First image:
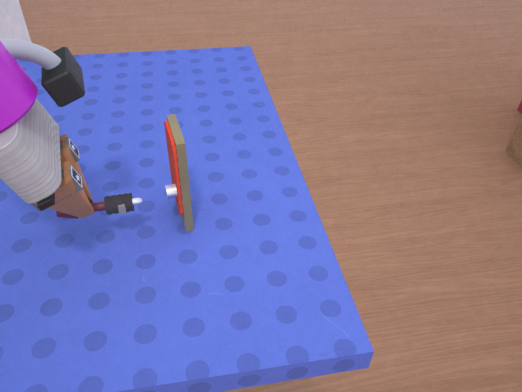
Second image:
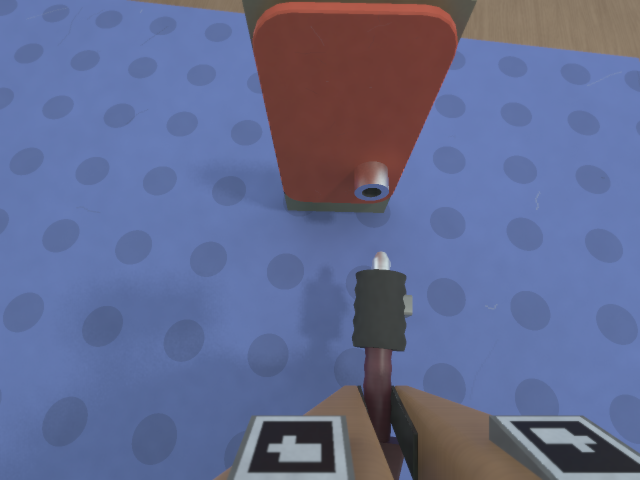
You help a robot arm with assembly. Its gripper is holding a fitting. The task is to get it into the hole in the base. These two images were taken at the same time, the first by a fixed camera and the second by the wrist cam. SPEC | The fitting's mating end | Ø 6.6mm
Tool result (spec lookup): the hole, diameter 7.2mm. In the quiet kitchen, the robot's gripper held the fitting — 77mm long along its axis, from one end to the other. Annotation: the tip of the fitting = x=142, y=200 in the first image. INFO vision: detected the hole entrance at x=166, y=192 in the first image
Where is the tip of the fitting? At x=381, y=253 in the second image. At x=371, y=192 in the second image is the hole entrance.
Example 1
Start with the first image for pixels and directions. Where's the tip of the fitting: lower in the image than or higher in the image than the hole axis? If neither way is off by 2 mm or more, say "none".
Lower
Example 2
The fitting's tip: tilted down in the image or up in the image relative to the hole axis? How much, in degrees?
2° down
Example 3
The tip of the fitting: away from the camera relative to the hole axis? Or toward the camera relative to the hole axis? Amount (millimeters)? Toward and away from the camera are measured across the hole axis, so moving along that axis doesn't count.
1.1 mm toward
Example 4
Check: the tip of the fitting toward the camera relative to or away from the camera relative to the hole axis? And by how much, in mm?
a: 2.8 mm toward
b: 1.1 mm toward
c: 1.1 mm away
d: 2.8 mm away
b
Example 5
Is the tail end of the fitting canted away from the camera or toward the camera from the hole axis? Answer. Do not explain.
Away
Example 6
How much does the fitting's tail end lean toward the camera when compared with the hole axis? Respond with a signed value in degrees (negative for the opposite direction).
-3
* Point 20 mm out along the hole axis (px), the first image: x=145, y=196
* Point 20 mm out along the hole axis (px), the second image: x=373, y=240
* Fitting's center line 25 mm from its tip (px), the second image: x=379, y=322
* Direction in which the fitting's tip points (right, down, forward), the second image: [0.10, -0.93, 0.35]
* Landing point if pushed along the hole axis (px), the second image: x=378, y=195
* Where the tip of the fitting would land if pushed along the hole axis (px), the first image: x=167, y=196
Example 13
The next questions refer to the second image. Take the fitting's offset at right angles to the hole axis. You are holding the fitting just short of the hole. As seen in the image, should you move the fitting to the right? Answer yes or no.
No
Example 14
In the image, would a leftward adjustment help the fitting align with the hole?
Yes
